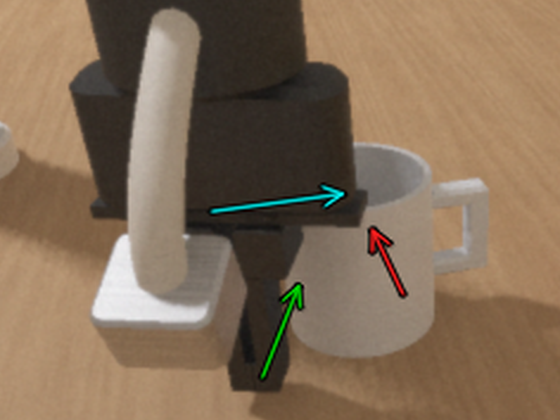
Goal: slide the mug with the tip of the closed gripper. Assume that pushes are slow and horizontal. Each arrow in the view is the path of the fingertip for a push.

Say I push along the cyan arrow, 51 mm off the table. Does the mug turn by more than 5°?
Yes
